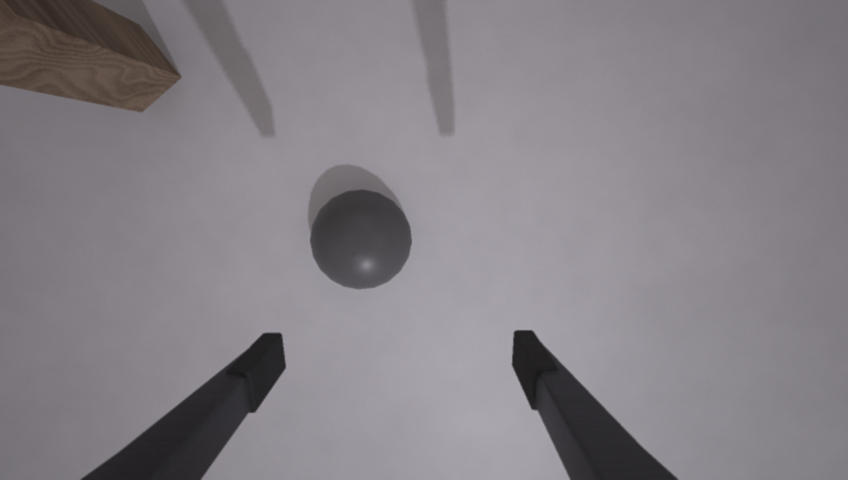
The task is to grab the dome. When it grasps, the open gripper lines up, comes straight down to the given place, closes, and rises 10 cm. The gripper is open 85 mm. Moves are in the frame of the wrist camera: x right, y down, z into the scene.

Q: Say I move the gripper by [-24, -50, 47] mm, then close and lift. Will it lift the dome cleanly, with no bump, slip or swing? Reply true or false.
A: false

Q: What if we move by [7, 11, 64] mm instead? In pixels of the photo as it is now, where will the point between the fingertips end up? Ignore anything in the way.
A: [419, 329]

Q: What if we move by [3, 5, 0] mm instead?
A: [406, 362]

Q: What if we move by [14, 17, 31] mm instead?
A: [433, 362]

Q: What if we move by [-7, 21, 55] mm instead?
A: [393, 353]

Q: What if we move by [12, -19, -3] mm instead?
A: [429, 299]

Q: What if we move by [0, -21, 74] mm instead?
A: [408, 273]
